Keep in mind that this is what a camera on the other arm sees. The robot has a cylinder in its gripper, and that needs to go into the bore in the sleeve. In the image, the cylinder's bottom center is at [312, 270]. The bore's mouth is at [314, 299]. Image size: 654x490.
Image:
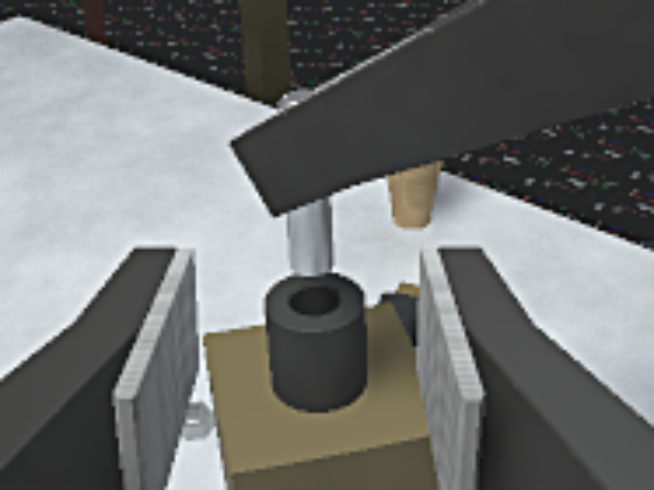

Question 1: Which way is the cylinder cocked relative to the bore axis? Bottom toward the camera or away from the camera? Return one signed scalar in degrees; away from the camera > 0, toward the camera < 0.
-0.3

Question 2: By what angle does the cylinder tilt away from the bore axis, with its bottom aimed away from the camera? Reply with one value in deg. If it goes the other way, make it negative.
-0.3

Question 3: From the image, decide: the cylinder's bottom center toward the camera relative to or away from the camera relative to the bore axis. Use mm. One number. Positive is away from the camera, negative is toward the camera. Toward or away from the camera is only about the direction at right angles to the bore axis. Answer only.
0.5

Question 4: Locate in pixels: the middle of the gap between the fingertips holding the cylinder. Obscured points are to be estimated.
[289, 153]

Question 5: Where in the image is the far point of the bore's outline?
[313, 284]

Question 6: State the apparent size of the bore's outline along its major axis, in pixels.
51 px

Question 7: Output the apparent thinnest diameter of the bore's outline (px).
30 px

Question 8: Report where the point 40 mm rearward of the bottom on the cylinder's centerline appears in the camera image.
[301, 99]

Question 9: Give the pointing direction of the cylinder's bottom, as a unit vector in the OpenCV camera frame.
[0.04, 0.88, 0.48]

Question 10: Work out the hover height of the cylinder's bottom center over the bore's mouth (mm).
7.4 mm

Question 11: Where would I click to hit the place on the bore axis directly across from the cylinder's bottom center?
[313, 271]

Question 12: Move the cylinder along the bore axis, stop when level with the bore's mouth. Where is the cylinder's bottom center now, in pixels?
[313, 297]

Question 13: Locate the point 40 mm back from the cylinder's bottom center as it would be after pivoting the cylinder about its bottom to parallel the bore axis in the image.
[302, 100]

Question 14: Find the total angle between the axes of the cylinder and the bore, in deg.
0.5 deg
